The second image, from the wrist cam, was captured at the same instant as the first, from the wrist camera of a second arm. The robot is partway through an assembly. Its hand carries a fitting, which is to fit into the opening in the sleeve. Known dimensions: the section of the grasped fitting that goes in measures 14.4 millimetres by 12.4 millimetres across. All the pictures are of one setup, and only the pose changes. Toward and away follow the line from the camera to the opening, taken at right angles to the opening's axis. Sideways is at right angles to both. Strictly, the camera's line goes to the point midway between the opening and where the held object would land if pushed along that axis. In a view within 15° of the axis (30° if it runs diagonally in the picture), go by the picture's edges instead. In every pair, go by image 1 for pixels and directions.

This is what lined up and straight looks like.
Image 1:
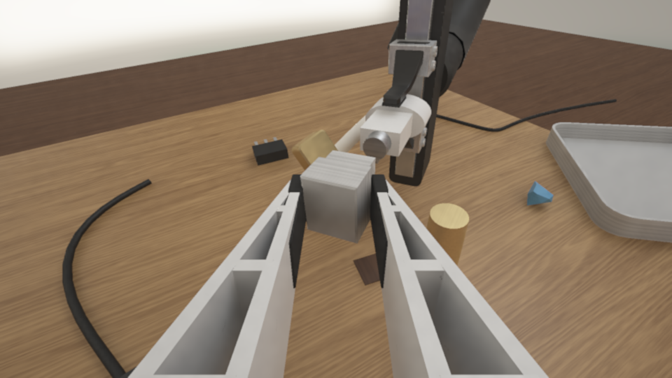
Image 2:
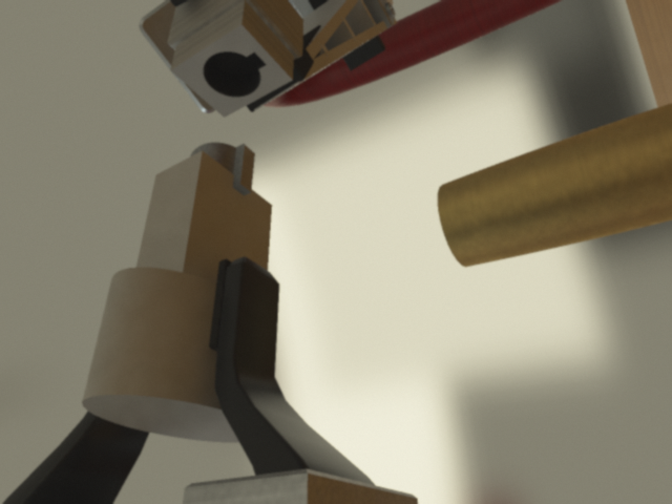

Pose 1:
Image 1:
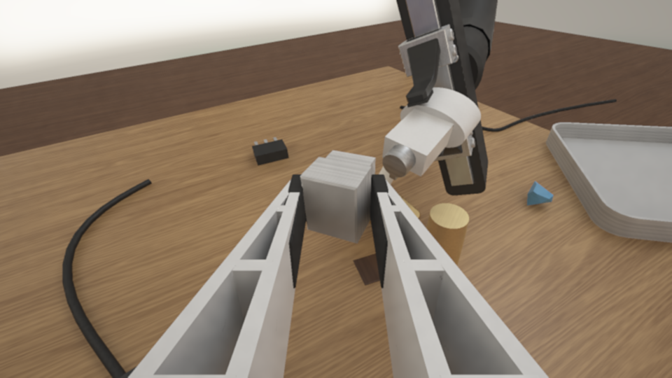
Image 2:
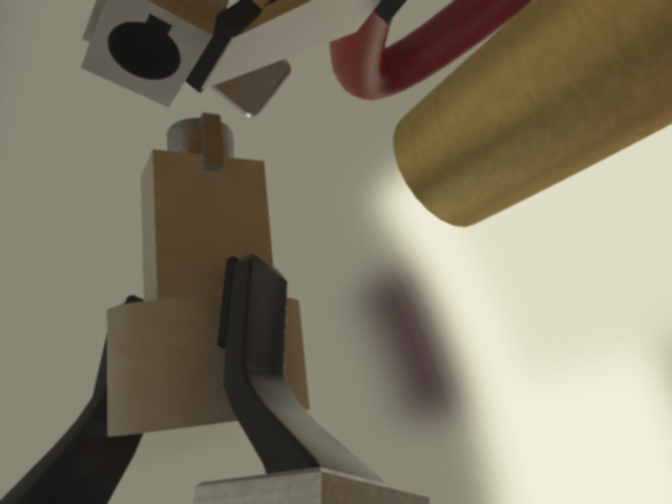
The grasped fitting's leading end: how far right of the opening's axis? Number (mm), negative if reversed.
11.7

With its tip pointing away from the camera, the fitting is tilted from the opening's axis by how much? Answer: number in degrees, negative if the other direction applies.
16

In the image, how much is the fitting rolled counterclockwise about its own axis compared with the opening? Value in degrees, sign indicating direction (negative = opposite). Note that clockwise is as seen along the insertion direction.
9

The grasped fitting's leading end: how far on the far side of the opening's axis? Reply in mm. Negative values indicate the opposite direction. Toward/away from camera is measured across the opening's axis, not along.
-6.6

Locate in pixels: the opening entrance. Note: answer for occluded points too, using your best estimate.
[353, 177]

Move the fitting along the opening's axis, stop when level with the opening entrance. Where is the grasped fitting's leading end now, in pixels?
[385, 181]

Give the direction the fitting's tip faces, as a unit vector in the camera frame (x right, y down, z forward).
[-0.61, 0.60, -0.51]

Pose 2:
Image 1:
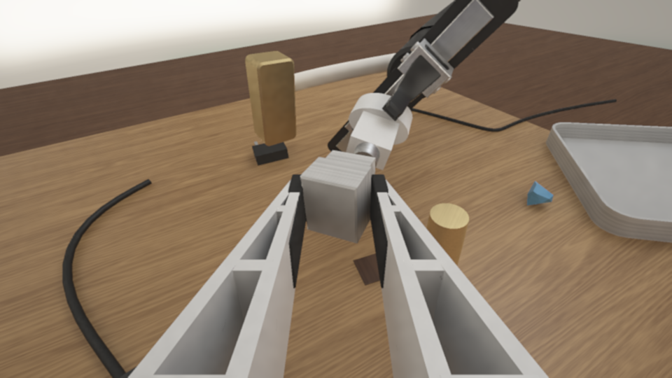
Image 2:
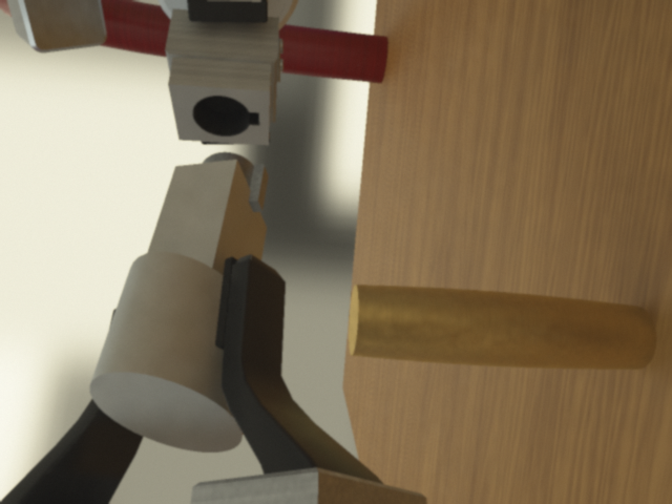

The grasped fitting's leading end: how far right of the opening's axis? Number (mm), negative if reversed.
-0.4

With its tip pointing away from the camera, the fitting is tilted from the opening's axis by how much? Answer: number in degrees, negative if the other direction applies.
1

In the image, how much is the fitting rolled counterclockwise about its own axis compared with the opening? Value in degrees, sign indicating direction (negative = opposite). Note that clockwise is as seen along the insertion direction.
17

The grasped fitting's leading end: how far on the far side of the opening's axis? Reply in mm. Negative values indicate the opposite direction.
3.9

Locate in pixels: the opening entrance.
[353, 177]

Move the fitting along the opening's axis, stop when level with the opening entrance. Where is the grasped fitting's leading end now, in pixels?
[348, 182]

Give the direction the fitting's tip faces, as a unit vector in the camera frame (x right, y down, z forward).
[-0.29, 0.63, -0.72]

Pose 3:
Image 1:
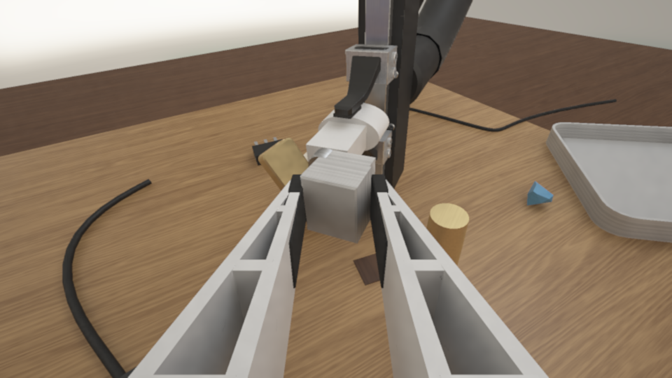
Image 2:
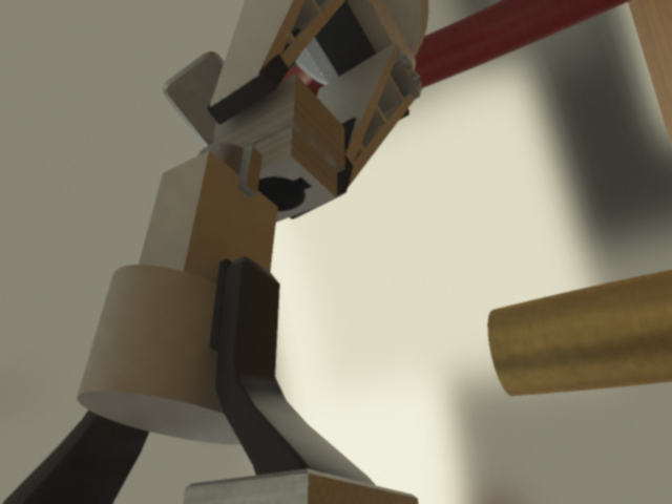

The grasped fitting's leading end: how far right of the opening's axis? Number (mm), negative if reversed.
-13.5

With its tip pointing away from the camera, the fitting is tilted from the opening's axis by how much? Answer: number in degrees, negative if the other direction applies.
0

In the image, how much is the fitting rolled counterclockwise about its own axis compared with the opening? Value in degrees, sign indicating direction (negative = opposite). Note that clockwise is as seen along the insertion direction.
0

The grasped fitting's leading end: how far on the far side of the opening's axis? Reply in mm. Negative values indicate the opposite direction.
10.0

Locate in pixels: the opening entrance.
[353, 177]

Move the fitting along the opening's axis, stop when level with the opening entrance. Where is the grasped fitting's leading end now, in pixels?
[317, 170]

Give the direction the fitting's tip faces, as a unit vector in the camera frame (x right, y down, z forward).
[-0.38, 0.57, -0.73]
